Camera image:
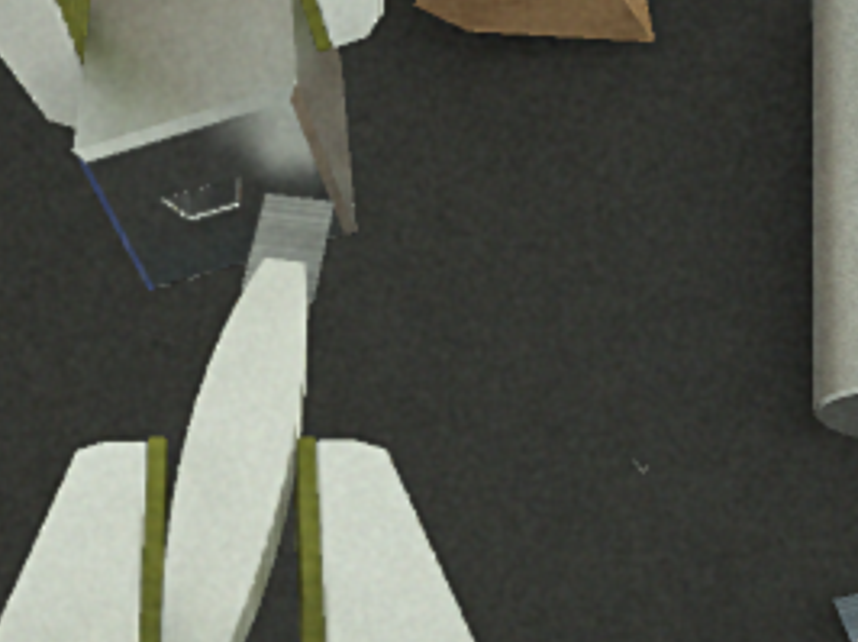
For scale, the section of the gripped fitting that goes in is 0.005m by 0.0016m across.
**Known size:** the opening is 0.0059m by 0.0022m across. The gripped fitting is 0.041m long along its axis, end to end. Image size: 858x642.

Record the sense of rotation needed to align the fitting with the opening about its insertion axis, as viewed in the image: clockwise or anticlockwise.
anticlockwise

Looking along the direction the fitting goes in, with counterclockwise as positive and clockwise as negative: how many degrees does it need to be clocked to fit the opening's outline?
20°

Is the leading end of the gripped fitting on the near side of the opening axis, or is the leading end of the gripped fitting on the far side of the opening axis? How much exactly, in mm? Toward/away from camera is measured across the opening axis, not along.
Near side, 1 mm

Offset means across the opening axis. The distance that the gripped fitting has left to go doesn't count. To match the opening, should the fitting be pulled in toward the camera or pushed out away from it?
Pushed out

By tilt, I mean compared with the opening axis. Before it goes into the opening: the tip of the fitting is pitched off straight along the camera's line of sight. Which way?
Toward the lens

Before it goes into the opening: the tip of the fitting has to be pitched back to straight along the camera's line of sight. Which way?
Away from the lens

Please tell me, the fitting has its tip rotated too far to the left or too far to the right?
Too far to the right.

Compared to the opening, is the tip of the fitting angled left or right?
Right.
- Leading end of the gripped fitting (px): [299, 205]
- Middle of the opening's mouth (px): [208, 200]
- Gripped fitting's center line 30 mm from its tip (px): [223, 535]
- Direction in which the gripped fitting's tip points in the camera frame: [0.17, -0.75, 0.64]
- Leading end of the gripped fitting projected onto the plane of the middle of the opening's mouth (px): [298, 189]
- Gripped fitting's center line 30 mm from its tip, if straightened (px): [315, 523]
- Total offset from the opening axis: 7 mm
